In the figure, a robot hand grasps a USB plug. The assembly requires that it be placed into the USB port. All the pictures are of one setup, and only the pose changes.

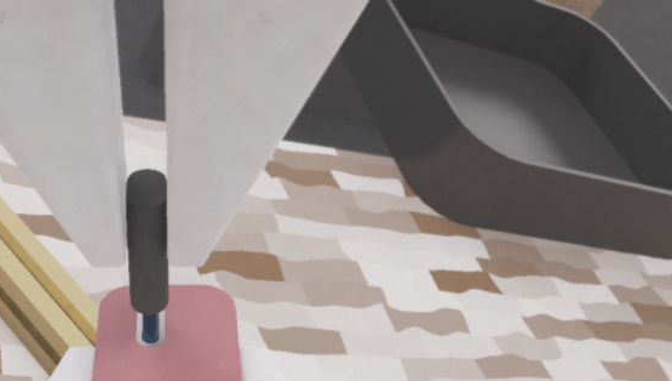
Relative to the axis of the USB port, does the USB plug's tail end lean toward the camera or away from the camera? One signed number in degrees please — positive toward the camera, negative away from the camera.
0
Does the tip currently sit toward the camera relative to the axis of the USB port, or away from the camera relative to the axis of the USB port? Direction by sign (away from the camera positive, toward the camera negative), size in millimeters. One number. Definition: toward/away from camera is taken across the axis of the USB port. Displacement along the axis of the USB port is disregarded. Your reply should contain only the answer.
0.0
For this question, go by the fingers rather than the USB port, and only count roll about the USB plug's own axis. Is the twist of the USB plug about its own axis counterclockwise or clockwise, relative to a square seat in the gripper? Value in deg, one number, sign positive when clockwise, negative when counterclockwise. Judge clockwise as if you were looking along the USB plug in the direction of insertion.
0
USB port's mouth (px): [150, 325]
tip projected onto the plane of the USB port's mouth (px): [150, 325]
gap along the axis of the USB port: 0.2 mm

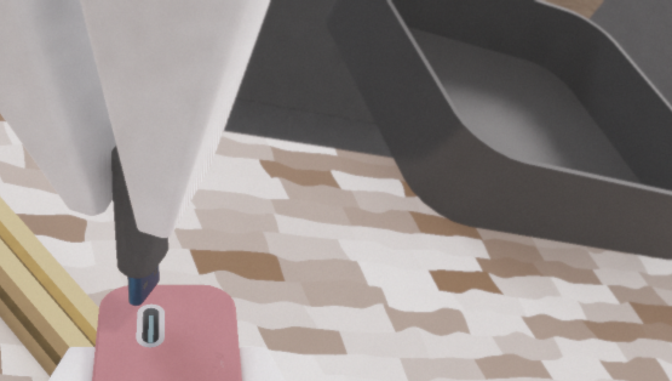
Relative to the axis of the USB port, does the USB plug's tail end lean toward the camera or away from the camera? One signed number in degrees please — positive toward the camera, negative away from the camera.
0
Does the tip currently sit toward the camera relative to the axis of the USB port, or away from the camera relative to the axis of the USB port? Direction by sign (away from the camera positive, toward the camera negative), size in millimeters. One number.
1.4
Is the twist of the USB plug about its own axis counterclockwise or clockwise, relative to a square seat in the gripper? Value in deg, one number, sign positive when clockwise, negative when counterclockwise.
0
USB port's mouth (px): [150, 325]
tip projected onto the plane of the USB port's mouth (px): [145, 320]
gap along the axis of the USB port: 6.6 mm

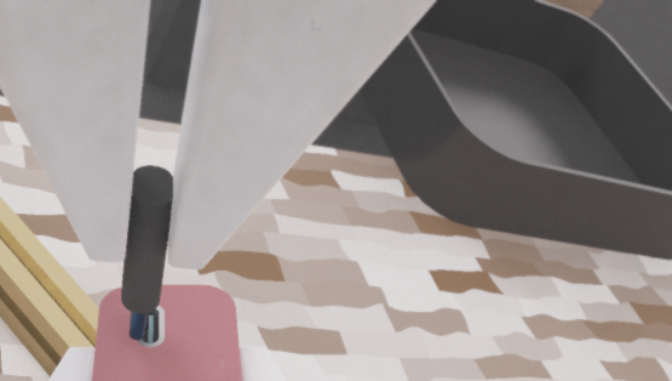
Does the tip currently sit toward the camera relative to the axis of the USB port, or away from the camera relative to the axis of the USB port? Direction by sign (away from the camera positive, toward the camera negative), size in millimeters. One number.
-1.5
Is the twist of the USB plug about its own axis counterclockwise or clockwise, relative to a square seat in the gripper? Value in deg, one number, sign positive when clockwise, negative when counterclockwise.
0
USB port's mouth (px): [150, 325]
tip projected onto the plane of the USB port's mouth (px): [137, 332]
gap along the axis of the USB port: 2.0 mm

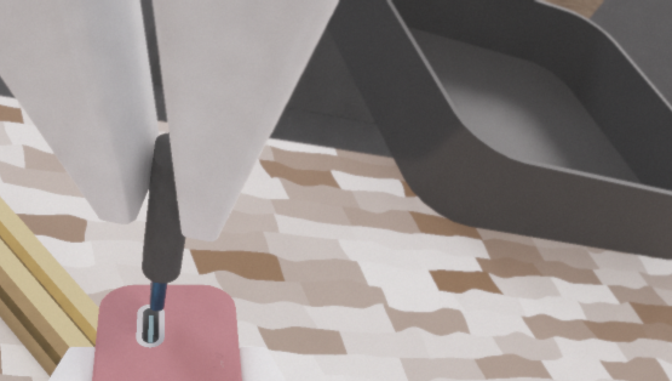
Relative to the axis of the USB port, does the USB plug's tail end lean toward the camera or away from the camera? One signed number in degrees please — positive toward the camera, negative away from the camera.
0
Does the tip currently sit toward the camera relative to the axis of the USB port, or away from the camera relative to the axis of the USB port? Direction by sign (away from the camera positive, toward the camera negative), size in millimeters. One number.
1.0
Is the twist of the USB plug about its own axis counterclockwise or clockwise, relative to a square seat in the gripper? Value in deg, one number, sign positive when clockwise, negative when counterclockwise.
-17
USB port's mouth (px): [150, 325]
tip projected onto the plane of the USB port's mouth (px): [157, 321]
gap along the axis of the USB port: 6.0 mm

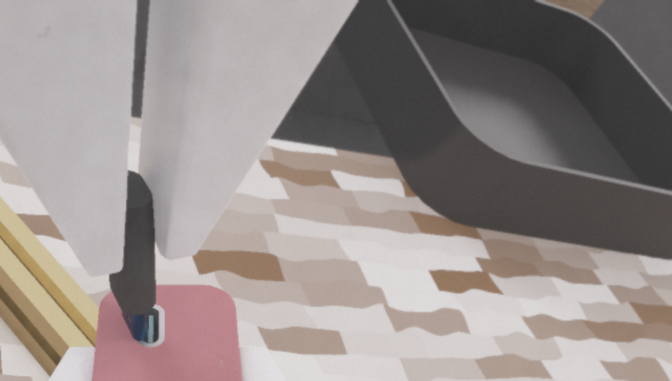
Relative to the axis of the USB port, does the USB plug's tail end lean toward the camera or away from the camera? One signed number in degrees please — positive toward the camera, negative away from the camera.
0
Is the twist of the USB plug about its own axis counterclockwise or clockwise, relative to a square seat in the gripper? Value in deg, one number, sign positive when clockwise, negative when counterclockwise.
-2
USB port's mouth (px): [150, 325]
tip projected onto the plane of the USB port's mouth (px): [134, 326]
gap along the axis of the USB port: 0.1 mm

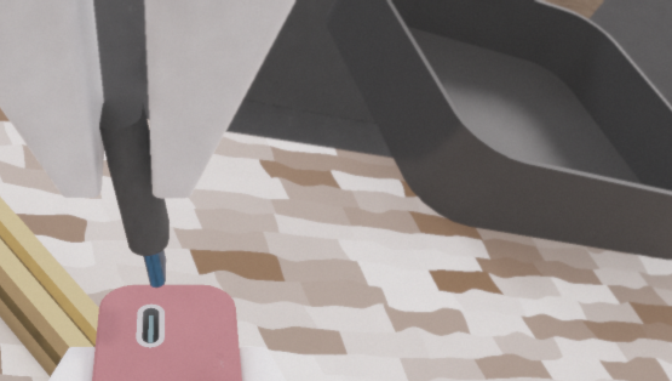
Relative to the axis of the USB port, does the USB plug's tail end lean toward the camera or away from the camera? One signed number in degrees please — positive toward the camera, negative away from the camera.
-3
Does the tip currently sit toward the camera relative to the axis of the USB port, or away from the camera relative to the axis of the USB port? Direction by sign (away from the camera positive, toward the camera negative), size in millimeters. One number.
-2.2
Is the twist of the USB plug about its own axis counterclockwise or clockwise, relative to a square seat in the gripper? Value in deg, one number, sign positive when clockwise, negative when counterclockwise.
0
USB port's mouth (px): [150, 325]
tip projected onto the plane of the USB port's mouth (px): [159, 334]
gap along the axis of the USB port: 13.7 mm

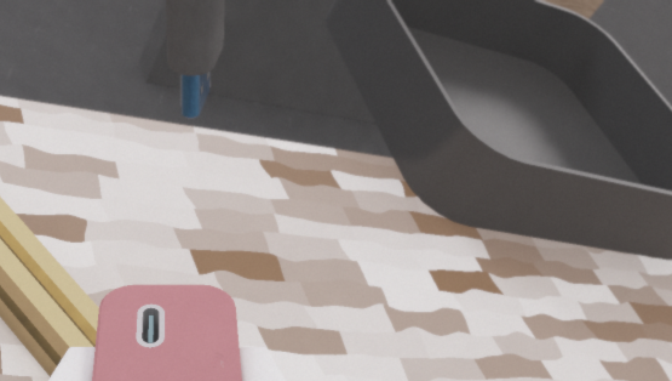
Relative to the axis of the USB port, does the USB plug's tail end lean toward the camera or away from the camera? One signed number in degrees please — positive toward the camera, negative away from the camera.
3
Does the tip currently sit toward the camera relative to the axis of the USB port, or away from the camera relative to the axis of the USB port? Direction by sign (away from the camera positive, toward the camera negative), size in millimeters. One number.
0.0
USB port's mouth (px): [150, 325]
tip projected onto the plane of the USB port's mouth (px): [192, 325]
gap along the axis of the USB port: 42.3 mm

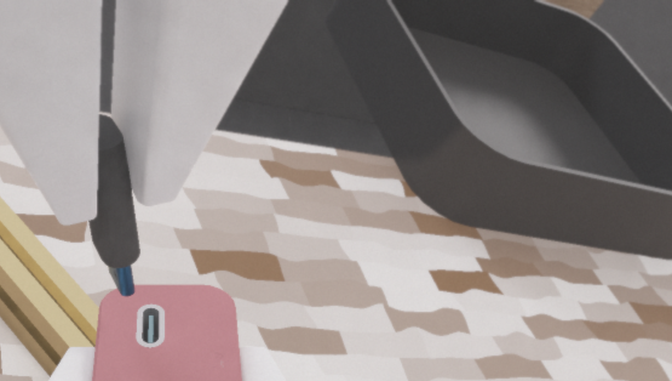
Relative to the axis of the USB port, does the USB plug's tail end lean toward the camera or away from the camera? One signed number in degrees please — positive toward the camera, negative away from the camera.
0
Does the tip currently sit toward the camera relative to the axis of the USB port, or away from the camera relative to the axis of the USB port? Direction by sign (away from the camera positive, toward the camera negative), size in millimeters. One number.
0.5
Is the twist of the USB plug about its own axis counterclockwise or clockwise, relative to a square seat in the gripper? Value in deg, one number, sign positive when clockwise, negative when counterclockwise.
0
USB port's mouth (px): [150, 325]
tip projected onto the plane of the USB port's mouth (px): [124, 324]
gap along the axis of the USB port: 9.7 mm
